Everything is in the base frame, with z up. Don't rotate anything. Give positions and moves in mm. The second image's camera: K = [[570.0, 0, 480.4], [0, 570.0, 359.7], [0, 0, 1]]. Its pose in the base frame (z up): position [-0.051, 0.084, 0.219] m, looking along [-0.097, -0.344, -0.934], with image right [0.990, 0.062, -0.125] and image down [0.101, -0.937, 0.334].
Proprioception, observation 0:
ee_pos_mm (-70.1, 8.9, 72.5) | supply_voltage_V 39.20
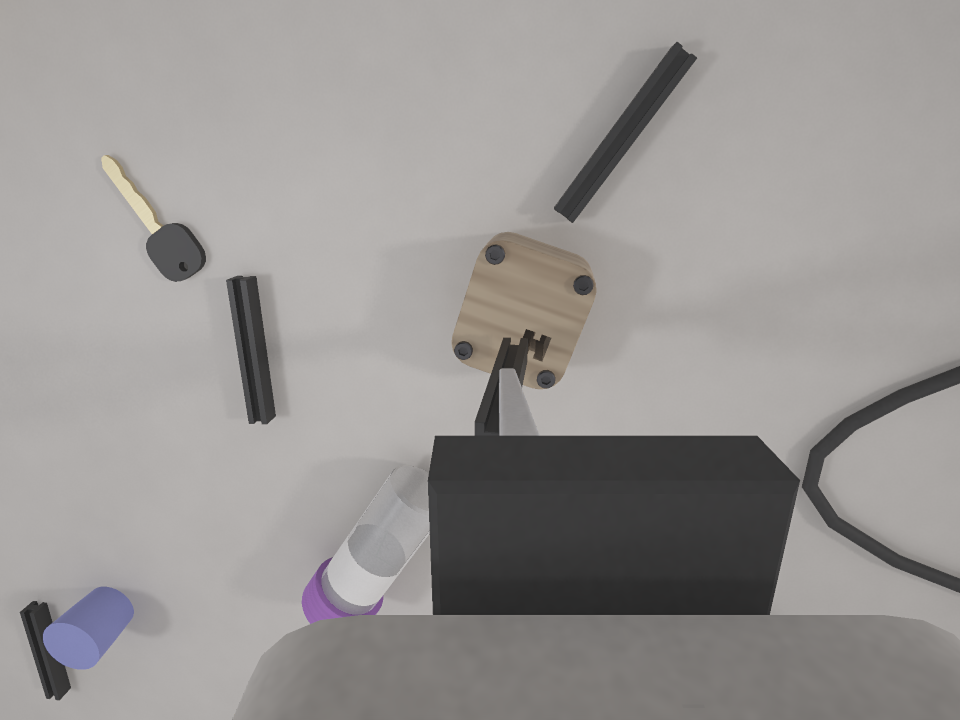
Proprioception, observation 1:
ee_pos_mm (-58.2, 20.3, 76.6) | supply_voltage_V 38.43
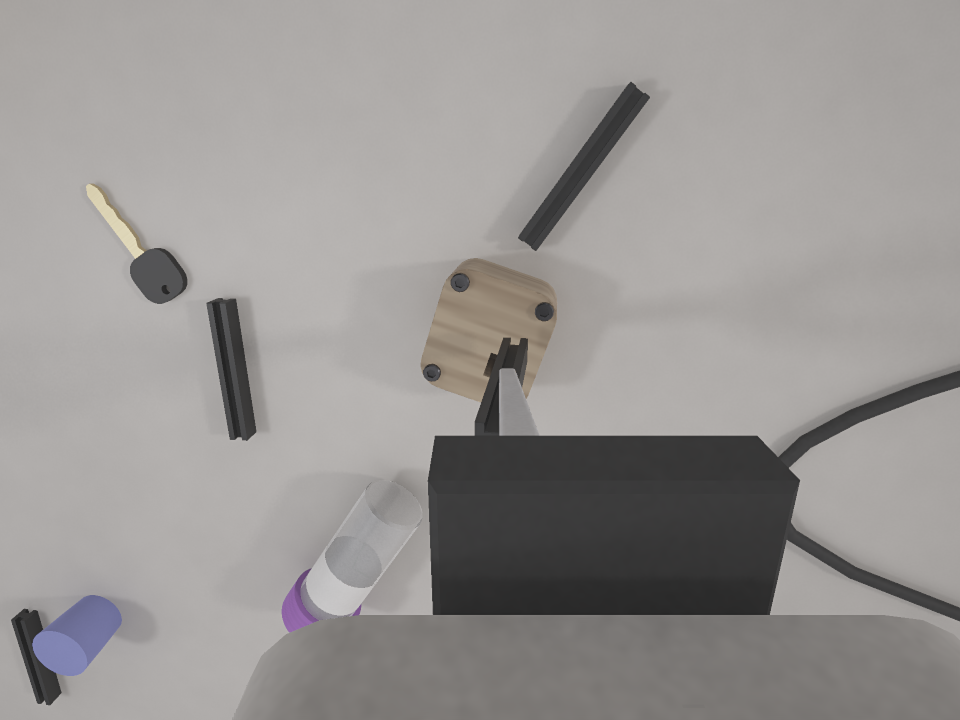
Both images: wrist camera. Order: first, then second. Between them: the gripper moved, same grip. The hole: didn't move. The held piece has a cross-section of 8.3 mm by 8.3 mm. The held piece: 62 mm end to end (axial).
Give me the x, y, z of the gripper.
(-58.2, 20.3, 76.6)
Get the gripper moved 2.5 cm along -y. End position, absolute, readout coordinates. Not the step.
(-58.2, -4.7, 76.6)
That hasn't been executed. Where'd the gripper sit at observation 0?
(-70.1, 8.9, 72.5)
